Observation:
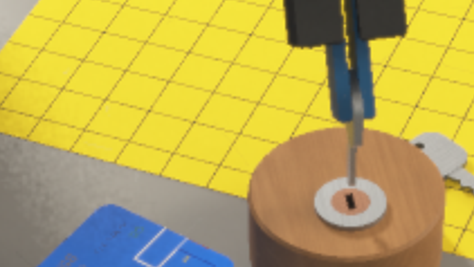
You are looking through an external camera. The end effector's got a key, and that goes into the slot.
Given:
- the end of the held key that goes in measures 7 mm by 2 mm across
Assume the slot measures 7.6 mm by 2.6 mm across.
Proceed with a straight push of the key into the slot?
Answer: Yes. It's lined up and straight, so slide it straight in.
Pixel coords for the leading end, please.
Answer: (350, 184)
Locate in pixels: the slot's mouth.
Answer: (350, 201)
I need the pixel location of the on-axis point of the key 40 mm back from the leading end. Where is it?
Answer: (352, 91)
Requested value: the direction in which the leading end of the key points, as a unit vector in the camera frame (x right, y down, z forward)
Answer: [0.10, 0.69, 0.72]
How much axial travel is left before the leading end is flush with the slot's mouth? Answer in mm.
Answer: 7.7 mm
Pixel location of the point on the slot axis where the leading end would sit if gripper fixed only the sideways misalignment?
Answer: (350, 184)
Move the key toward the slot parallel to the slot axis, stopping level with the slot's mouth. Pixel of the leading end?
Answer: (350, 201)
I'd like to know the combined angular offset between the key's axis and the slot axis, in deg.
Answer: 0.2°
